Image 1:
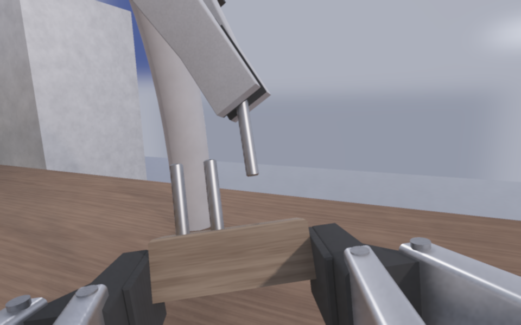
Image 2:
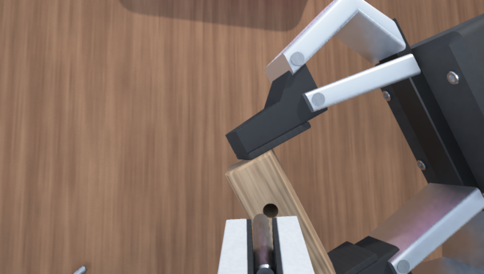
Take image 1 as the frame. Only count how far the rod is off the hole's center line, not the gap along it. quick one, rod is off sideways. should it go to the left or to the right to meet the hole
to the left
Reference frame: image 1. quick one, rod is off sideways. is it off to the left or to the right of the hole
to the right
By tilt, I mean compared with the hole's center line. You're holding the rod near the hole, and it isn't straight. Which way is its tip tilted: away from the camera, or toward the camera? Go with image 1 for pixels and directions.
away
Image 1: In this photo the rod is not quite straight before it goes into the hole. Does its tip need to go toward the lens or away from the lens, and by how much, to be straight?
Toward the lens, 2°
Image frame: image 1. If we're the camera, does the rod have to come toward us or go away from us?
toward us
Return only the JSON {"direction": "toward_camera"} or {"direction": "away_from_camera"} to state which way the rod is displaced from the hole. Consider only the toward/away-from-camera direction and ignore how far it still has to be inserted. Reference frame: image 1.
{"direction": "away_from_camera"}
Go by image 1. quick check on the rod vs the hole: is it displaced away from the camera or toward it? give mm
away from the camera, 1.8 mm
